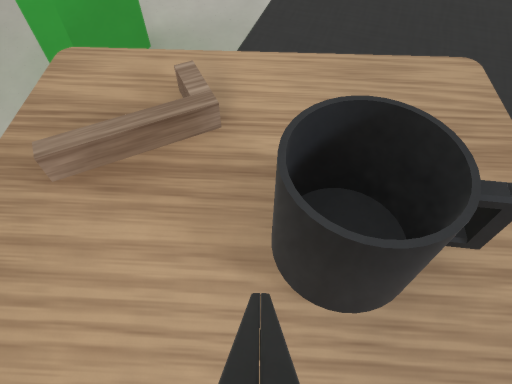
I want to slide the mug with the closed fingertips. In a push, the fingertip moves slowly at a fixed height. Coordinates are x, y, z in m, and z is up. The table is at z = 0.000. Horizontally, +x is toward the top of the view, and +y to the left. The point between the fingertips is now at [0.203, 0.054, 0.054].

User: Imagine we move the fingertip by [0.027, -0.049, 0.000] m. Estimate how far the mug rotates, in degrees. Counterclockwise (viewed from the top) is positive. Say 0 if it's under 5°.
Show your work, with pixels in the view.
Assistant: The push goes from [260, 297] to [369, 236].
In the view, it goes mostly right.
The center of mass is at [363, 216]. Projected to the push's height, it's at [374, 192].
The push's line passes below the center of mass.
Pushing right, below the center of mass, turns it counterclockwise.
Answer: 13

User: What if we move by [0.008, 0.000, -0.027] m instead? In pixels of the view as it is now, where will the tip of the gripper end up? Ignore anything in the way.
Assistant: [259, 299]
